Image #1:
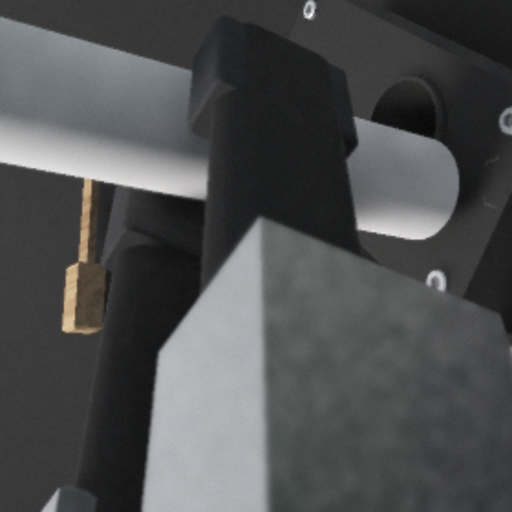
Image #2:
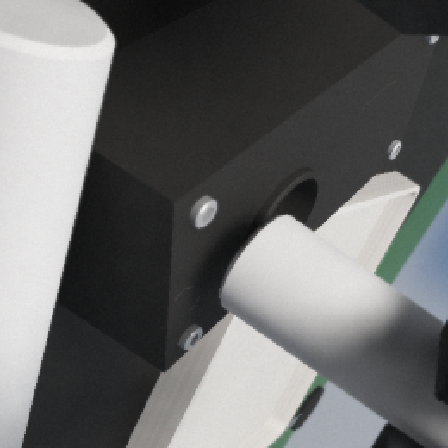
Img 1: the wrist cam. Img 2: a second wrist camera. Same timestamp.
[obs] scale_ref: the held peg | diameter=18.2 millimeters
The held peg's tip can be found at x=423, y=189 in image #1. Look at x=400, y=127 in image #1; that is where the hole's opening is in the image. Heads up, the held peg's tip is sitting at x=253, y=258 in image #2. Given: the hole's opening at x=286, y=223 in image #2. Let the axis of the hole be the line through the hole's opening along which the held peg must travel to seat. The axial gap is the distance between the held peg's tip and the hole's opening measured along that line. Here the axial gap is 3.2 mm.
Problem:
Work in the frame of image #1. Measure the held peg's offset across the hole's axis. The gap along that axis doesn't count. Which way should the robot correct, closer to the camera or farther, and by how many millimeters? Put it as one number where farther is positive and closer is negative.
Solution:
+12.8 mm
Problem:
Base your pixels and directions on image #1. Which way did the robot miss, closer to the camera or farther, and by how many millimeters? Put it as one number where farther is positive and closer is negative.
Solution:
-12.8 mm
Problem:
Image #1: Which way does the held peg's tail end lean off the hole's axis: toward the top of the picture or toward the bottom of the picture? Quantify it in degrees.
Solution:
2 deg up
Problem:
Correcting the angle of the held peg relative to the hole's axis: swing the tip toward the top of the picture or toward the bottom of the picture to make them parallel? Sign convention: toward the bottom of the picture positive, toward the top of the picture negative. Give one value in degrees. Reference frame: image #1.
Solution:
-2
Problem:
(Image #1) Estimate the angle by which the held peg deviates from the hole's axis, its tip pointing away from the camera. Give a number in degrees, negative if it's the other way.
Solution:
1
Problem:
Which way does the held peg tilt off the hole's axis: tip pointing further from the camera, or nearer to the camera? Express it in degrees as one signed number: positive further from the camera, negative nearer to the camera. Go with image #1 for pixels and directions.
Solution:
1
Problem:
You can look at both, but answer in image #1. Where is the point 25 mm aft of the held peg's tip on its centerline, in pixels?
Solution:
x=315, y=163
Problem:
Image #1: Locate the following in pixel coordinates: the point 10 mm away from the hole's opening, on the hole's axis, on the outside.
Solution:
x=361, y=118
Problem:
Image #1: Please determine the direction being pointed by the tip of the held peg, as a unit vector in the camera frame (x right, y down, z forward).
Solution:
[0.82, 0.24, 0.52]
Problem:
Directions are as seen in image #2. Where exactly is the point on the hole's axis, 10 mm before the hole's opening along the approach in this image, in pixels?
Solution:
x=333, y=254
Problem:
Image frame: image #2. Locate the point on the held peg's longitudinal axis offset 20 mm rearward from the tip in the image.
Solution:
x=355, y=329
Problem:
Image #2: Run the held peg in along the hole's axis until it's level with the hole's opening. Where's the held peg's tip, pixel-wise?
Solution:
x=236, y=247
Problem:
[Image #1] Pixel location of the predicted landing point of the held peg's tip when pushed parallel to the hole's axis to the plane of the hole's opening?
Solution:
x=436, y=191
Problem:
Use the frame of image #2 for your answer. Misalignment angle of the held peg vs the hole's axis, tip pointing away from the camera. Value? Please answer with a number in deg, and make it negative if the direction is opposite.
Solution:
-1
